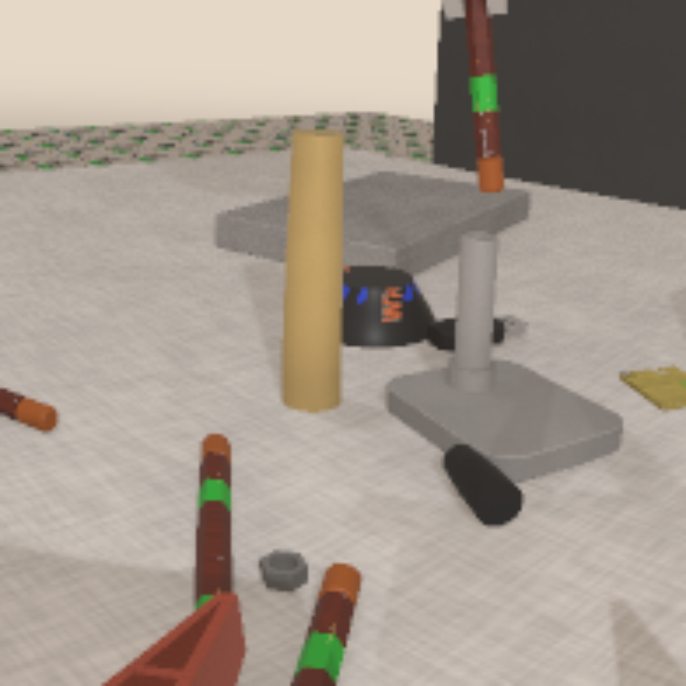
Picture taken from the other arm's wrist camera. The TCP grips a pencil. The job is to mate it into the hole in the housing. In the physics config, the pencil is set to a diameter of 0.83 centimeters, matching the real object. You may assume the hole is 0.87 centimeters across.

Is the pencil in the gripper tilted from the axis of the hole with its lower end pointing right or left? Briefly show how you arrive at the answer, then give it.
Lower end at [491, 191]
50 mm back along its center line: [479, 39]
If it were straight, that would be at [501, 39]
The difference has a component of 21.0 px left
At about 3.08 px/mm, that's 21.0 / 3.08 = 6.8 mm
Its rear end leans asin(6.8 / 50) = 8° that way, so its lower end points right
=> Right
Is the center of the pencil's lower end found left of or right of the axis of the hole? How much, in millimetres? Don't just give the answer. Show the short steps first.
Lower end at [491, 191], hole at [479, 236]
Gap along the axis ≈ 12.0 mm
Pushed straight in, it lands at [489, 227]
Its miss has a component of 9.2 px right
Scale that way ≈ 3.1 px/mm
Offset = 9.2 / 3.1 = 3.0 mm
=> Right, 3.0 mm
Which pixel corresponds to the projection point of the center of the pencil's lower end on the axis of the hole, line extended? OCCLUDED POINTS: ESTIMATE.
[482, 199]
